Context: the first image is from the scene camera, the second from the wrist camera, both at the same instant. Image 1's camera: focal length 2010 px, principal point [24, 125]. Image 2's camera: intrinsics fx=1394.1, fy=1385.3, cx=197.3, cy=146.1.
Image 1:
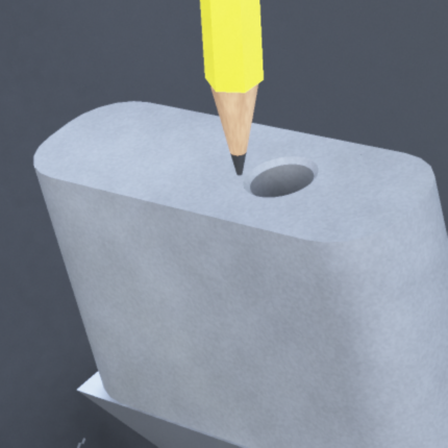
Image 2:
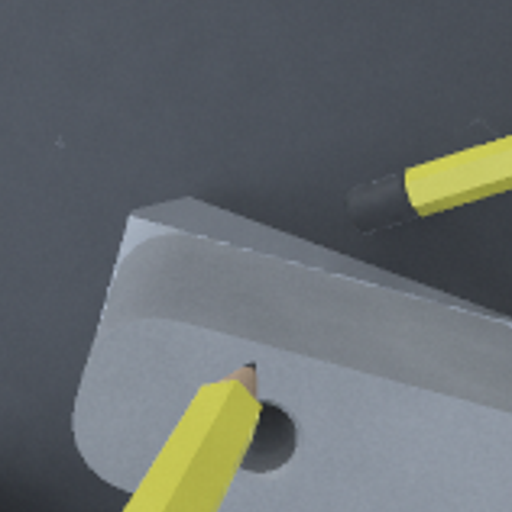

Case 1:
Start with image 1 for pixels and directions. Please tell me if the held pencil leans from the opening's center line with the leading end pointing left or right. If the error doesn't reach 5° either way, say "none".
Left
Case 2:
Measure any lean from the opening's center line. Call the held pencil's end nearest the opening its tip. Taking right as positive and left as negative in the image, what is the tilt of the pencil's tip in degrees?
-9°
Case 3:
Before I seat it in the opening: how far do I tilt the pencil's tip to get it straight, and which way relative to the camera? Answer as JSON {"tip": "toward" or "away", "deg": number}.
{"tip": "toward", "deg": 5}
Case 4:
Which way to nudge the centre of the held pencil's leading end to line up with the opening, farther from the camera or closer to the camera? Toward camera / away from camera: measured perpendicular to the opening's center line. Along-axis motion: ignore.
Farther
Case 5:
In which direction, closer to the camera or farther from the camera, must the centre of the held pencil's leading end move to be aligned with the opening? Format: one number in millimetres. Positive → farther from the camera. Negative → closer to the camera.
15
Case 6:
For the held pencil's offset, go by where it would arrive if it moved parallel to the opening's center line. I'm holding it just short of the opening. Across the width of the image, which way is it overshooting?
To the left.
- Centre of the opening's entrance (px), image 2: [259, 440]
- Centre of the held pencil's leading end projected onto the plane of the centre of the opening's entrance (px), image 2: [252, 341]
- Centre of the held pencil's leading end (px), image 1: [239, 174]
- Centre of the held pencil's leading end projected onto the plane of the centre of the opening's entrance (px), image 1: [253, 226]
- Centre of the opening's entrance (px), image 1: [280, 176]
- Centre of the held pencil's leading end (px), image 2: [252, 365]
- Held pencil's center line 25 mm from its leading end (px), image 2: [219, 426]
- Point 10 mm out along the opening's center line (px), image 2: [260, 465]
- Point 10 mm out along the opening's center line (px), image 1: [269, 130]
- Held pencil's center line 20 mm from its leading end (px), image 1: [234, 77]
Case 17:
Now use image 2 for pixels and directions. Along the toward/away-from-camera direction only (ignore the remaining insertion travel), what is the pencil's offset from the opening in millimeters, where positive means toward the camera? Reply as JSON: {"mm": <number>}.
{"mm": 17}
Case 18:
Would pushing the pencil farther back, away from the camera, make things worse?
No
